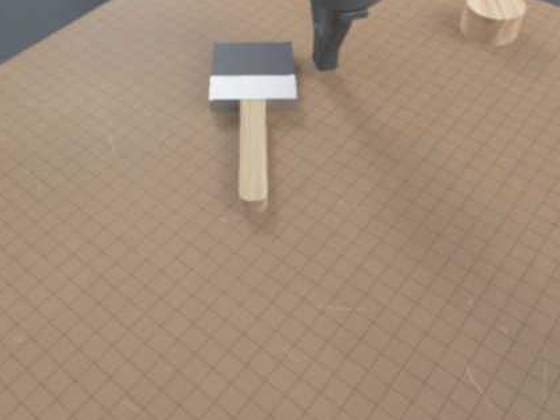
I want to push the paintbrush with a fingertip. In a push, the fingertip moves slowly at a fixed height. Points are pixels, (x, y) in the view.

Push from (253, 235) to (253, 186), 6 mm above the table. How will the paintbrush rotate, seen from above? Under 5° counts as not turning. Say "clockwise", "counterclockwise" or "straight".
straight
